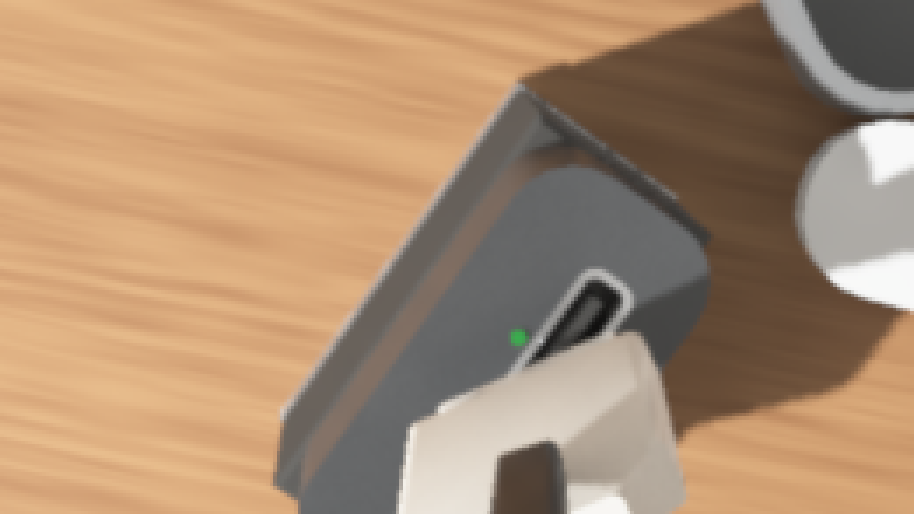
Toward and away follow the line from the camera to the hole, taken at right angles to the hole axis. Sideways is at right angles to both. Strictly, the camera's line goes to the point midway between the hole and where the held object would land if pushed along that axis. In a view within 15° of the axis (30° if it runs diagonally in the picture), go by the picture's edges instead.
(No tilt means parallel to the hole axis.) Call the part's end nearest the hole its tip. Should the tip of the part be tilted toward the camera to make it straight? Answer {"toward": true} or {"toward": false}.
{"toward": false}
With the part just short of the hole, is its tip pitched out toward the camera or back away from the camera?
Out toward the camera
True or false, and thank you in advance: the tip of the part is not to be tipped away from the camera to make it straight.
False
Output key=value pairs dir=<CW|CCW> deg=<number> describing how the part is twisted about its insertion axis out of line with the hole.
dir=CW deg=29
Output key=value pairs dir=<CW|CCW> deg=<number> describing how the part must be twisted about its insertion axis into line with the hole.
dir=CCW deg=29
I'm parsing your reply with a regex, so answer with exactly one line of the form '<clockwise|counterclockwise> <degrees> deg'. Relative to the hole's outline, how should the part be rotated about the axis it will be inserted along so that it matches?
counterclockwise 29 deg
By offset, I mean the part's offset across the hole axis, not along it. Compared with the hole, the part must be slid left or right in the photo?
Right
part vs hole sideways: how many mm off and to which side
3.5 mm, left
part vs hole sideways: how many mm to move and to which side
3.5 mm, right
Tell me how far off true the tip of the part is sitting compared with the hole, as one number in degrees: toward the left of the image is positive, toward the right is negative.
-6°
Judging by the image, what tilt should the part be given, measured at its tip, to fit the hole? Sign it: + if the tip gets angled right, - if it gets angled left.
-6°
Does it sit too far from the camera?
No.
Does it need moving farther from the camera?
Yes.
